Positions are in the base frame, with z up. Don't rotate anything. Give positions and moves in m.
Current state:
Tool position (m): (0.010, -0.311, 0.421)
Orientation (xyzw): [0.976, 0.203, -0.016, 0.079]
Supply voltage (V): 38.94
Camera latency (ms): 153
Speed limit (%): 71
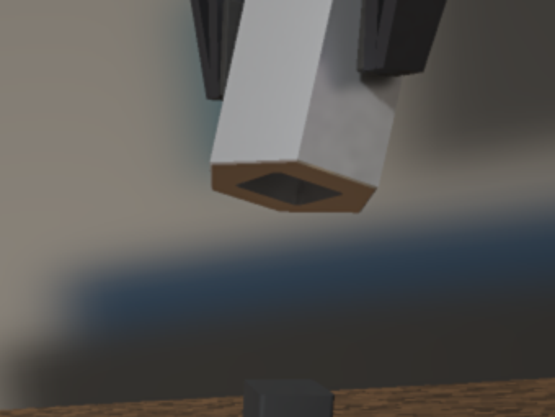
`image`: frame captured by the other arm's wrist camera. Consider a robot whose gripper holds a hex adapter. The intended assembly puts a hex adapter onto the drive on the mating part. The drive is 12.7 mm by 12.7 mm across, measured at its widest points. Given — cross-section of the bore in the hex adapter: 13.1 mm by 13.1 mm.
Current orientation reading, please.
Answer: [0.976, 0.203, -0.016, 0.079]

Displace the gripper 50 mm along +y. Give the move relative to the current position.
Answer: (0.000, 0.050, 0.000)
